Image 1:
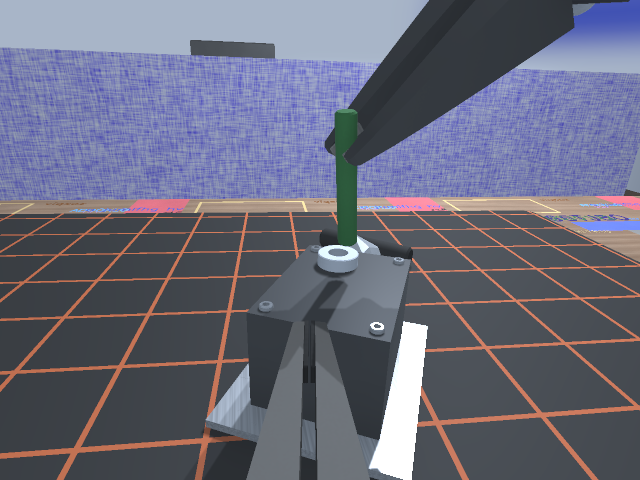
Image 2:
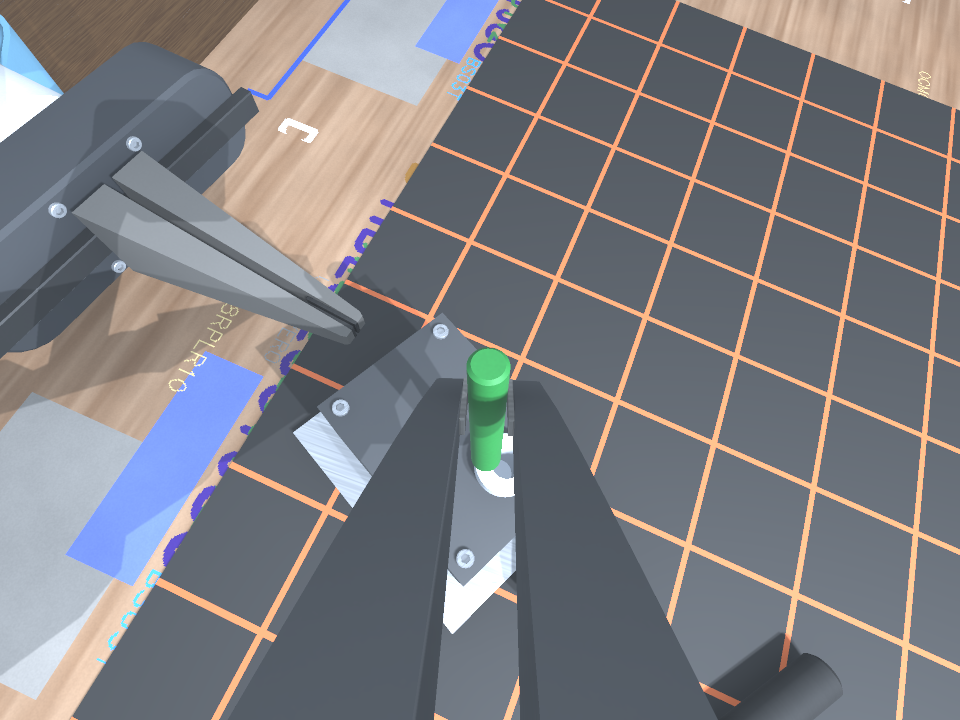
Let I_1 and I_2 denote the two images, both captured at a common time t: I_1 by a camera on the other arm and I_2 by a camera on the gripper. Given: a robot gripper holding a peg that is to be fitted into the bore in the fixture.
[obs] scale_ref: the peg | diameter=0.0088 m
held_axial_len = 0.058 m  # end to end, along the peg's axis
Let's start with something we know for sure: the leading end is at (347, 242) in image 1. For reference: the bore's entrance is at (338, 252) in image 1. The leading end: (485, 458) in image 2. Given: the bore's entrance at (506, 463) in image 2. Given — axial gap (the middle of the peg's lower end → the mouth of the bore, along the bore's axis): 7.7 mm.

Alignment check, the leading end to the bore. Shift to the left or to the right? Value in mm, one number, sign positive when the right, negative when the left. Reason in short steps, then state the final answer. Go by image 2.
Leading end at (485, 458), bore at (506, 463)
Gap along the axis ≈ 7.7 mm
Pushed straight in, it lands at (483, 462)
Its miss has a component of 23.3 px to the left
Scale that way ≈ 3.19 px/mm
Offset = 23.3 / 3.19 = 7.3 mm
Answer: 7.3
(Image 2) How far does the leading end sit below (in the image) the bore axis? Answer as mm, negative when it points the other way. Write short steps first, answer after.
Leading end at (485, 458), bore at (506, 463)
Gap along the axis ≈ 7.7 mm
Pushed straight in, it lands at (483, 462)
Its miss has a component of 0.5 px toward the top of the picture
Scale that way ≈ 3.23 px/mm
Offset = 0.5 / 3.23 = 0.2 mm
Answer: -0.2
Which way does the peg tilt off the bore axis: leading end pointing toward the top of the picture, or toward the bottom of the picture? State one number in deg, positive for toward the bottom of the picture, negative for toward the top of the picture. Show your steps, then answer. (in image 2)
Leading end at (485, 458)
50 mm back along its center line: (487, 382)
If it were straight, that would be at (511, 415)
The difference has a component of 33.1 px toward the top of the picture
At about 4.62 px/mm, that's 33.1 / 4.62 = 7.2 mm
Its top leans asin(7.2 / 50) = 8° that way, so its leading end points toward the bottom of the picture
Answer: 8
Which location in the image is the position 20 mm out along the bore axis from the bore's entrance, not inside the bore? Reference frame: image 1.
(340, 212)
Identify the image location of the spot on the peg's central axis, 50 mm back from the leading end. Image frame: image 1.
(346, 132)
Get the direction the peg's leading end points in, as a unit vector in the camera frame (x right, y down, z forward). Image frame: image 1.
[0.05, 0.86, 0.50]
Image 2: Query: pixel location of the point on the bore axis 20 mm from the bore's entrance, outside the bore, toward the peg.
(517, 451)
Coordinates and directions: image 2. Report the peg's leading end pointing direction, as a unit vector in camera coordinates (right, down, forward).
[0.00, 0.49, 0.87]
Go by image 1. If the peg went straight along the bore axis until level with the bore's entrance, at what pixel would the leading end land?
(346, 258)
